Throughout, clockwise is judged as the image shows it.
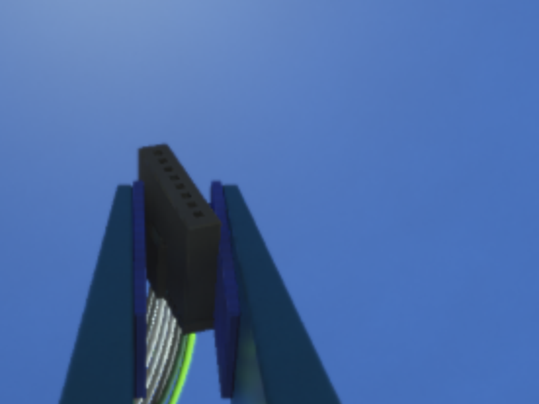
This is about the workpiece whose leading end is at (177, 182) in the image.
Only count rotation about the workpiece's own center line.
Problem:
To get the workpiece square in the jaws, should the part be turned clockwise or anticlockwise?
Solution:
clockwise
